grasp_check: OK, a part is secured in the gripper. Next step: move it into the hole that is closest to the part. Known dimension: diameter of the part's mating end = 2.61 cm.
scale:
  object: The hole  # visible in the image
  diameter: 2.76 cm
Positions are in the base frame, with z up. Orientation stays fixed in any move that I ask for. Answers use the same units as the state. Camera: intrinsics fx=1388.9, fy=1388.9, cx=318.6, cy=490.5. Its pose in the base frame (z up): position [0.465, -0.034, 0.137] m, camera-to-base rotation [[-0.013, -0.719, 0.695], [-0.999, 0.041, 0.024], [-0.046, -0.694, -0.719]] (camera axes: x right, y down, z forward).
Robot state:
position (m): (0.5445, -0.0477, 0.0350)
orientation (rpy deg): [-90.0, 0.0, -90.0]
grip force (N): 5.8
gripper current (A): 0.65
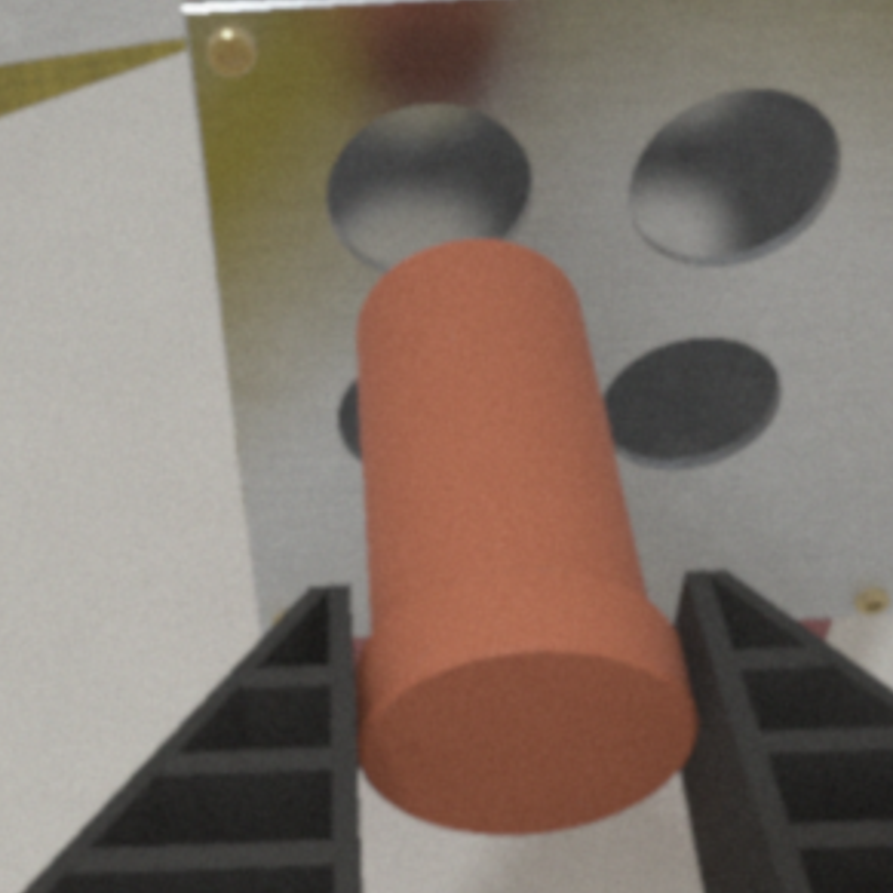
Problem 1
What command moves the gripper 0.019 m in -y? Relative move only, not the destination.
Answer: (0.0000, -0.0190, 0.0000)
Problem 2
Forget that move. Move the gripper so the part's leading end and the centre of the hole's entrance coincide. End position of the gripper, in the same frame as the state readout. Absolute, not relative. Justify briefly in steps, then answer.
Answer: Now at (0.5445, -0.0477, 0.0350)
Move by (0.0294, 0.0024, -0.0026)
x: 0.5445 + 0.0294 = 0.5739
y: -0.0477 + 0.0024 = -0.0453
z: 0.0350 - 0.0026 = 0.0324
Answer: (0.5739, -0.0453, 0.0324)
